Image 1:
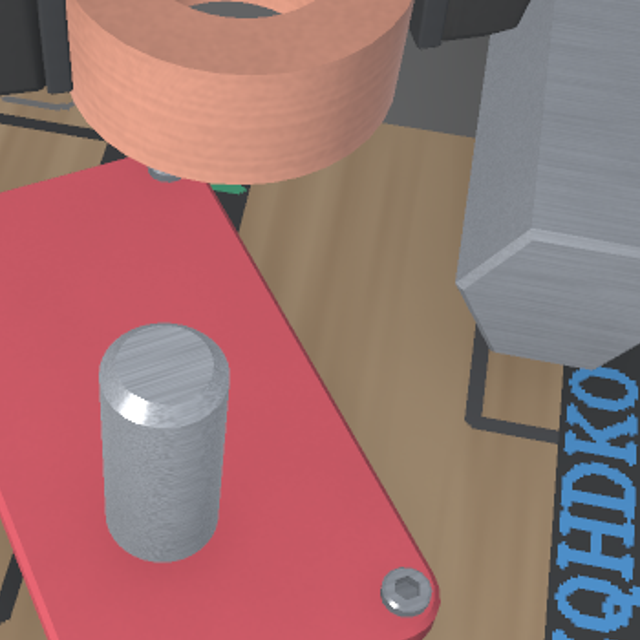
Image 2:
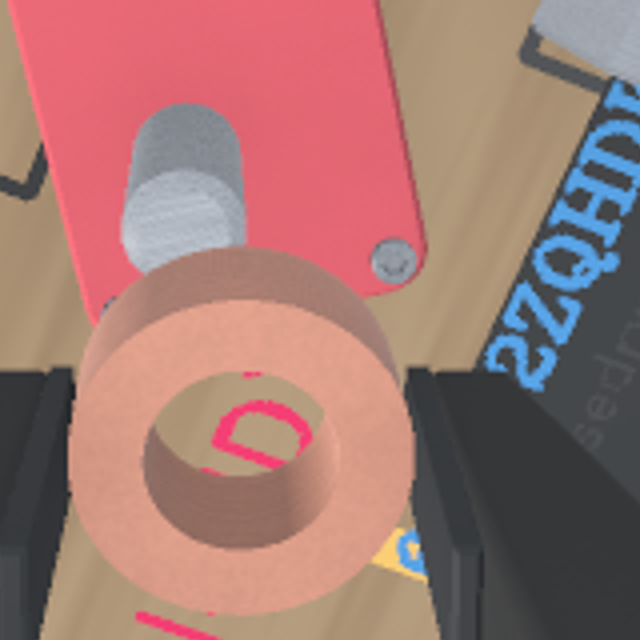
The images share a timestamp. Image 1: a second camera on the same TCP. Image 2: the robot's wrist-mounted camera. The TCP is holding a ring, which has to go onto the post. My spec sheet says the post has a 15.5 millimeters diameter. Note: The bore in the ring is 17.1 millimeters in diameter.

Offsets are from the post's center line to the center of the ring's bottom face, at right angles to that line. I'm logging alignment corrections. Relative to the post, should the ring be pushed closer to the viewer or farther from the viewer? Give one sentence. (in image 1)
It should be pushed closer to the viewer.

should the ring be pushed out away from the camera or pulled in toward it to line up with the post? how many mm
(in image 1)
pulled in toward the camera, 1.1 mm

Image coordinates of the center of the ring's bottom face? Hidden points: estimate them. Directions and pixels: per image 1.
[230, 64]

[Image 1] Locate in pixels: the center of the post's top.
[164, 363]

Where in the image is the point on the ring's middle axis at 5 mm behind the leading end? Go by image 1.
[234, 20]

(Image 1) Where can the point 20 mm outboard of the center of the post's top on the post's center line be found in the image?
[166, 249]

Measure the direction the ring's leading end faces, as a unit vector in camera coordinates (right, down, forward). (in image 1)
[-0.03, 0.55, 0.84]

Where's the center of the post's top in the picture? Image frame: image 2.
[184, 235]

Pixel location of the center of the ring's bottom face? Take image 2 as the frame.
[237, 394]

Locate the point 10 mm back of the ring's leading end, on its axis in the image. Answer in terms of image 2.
[240, 447]

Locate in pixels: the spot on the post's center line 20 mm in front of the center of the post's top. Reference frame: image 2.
[181, 297]

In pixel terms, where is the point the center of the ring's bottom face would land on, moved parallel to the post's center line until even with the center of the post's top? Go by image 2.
[229, 235]

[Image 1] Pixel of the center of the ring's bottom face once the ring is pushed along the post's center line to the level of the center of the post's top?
[211, 358]

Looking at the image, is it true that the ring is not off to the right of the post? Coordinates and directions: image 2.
No

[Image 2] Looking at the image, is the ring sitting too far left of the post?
No
